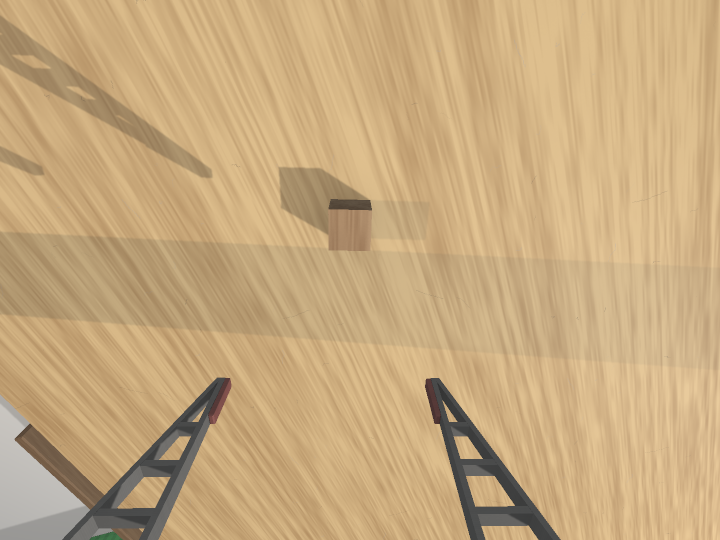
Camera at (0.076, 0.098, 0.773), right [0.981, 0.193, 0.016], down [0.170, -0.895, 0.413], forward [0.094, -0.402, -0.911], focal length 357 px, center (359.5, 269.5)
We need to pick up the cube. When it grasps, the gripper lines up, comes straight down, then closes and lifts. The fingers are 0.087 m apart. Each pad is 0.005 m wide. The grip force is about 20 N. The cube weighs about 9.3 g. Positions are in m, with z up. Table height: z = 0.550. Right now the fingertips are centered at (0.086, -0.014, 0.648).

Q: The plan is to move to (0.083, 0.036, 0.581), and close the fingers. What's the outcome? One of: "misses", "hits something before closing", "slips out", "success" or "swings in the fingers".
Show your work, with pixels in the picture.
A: Open fingertips: (267, 229) and (422, 231)
Their height above the table: 0.031 m
Way in: clear.
Between the pads: nothing. They close 0.007 m short of it.
Answer: misses
